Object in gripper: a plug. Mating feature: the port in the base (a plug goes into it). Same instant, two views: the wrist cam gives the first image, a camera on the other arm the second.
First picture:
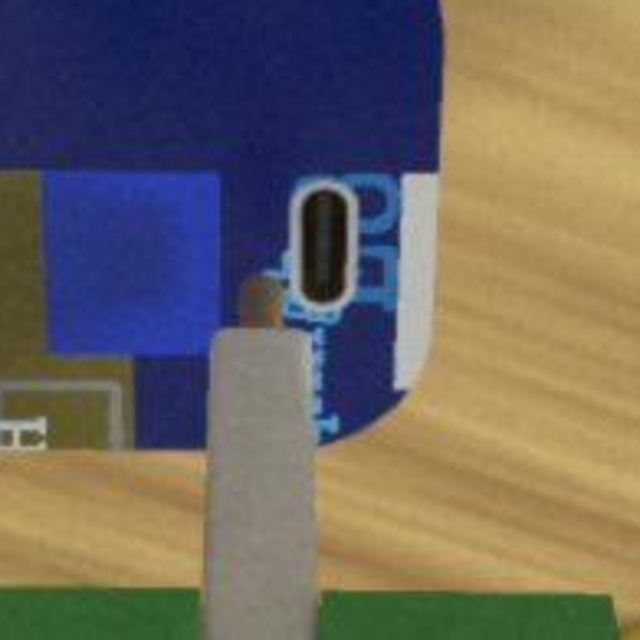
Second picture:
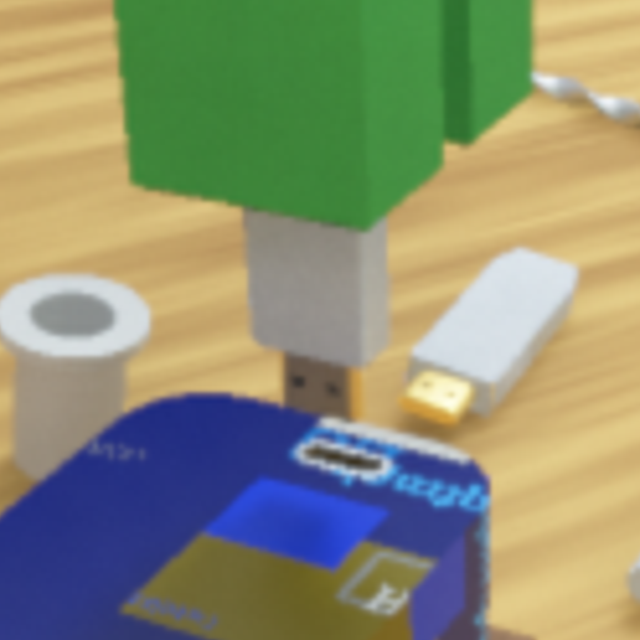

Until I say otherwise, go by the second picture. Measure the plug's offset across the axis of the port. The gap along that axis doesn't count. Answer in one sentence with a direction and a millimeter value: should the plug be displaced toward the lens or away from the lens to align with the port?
It should be displaced 3.4 mm away from the lens.
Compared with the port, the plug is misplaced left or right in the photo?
Left
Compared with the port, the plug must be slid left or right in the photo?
Right
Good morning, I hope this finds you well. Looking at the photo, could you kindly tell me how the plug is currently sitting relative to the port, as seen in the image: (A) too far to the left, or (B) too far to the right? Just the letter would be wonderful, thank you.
A
